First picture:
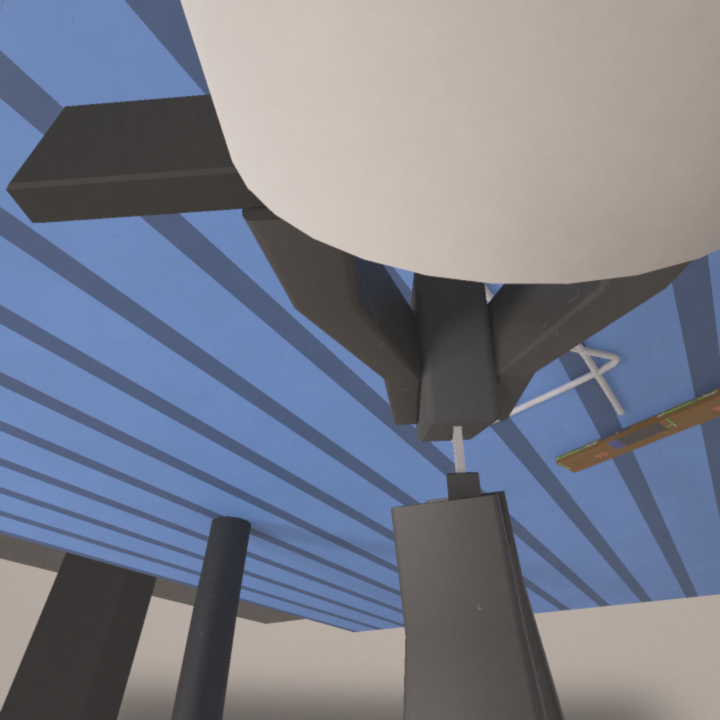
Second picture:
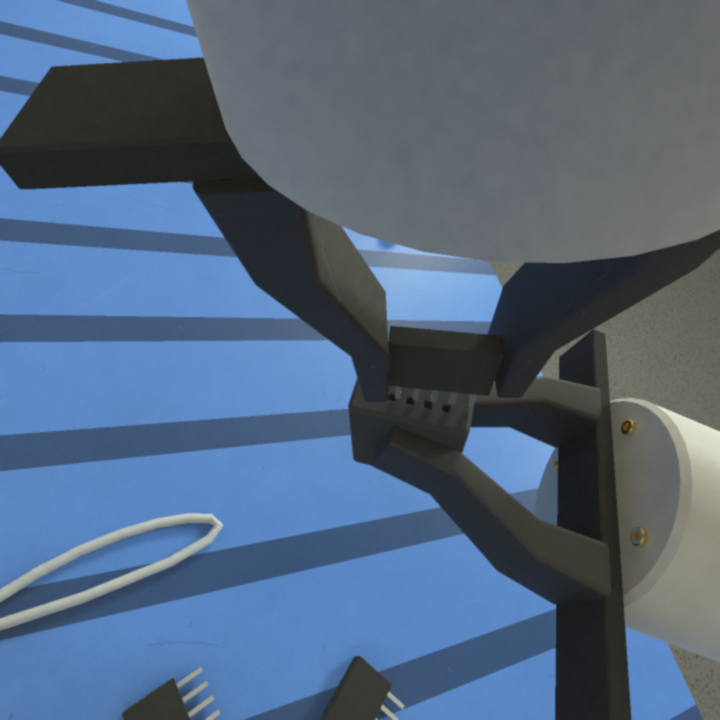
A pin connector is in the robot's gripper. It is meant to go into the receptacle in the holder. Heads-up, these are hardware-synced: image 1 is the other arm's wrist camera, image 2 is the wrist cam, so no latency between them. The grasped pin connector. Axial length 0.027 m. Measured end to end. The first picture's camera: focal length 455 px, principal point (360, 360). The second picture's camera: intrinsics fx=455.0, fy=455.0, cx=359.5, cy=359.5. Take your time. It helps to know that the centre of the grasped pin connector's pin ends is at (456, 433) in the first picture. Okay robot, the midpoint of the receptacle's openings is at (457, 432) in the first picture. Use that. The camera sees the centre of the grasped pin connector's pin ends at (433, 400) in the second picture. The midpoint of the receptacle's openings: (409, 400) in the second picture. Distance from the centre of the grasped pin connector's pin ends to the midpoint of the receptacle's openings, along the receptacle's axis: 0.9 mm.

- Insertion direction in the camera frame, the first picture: [-0.04, -0.96, 0.29]
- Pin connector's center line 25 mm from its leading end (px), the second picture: (444, 343)
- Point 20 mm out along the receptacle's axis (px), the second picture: (414, 357)
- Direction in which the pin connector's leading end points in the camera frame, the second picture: [0.03, 0.60, 0.80]
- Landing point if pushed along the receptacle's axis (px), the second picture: (433, 401)
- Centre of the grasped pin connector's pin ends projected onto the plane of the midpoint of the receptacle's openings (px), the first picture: (456, 429)
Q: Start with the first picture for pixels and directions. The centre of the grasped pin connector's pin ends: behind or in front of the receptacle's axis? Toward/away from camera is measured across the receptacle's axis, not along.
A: In front
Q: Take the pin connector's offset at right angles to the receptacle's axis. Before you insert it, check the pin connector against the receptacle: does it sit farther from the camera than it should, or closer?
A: Closer
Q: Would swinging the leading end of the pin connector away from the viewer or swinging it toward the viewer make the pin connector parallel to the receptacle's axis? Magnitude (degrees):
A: 0°
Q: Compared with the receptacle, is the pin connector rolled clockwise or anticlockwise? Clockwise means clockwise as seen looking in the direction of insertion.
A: Anticlockwise
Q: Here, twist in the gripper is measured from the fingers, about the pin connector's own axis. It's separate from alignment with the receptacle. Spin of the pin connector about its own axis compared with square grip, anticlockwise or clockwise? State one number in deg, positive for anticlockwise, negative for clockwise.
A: -8
